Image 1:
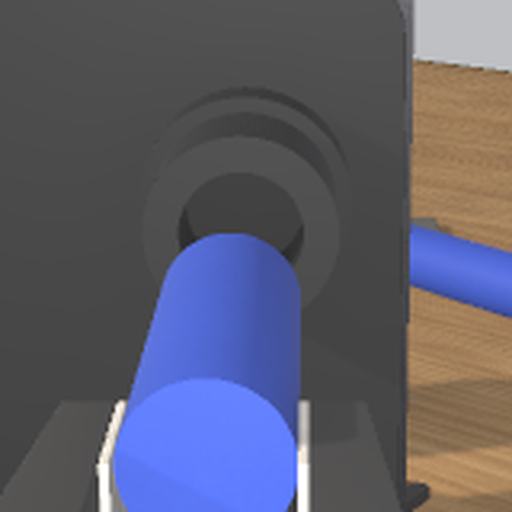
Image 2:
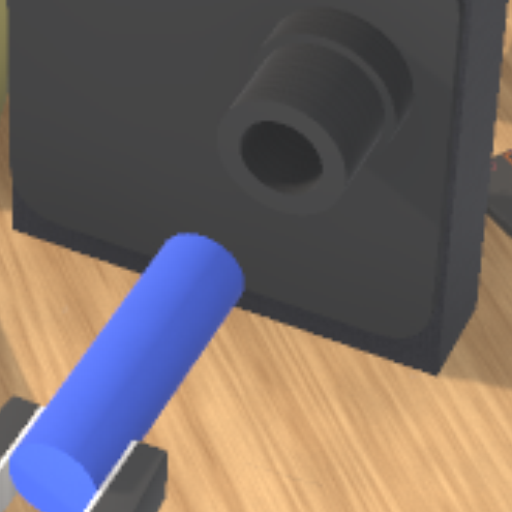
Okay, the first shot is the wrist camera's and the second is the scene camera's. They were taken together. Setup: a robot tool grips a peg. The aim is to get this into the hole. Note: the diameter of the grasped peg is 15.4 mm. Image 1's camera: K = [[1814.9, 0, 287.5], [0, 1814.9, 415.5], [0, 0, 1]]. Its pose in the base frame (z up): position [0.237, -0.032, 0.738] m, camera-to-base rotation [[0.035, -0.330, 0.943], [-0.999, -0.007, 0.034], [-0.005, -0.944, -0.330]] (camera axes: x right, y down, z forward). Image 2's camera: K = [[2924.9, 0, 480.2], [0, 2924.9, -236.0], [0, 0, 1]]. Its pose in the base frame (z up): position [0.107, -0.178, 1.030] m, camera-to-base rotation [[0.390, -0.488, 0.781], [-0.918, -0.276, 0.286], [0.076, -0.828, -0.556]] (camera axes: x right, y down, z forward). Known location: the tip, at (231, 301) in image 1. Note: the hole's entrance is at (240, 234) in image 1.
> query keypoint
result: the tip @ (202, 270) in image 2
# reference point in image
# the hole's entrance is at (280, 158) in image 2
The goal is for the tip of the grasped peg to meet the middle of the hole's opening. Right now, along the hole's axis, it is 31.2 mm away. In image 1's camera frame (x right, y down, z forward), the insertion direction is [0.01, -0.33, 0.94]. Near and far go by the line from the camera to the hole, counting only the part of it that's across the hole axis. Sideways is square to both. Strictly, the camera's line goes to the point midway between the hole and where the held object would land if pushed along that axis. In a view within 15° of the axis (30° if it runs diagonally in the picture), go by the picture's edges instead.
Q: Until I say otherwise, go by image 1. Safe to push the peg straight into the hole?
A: Yes. It's lined up and straight, so push it straight in.
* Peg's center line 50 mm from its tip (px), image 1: (207, 459)
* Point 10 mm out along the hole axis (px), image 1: (238, 254)
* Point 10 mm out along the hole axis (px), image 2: (256, 192)
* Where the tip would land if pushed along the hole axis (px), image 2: (281, 158)
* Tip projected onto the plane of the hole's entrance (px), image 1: (241, 234)
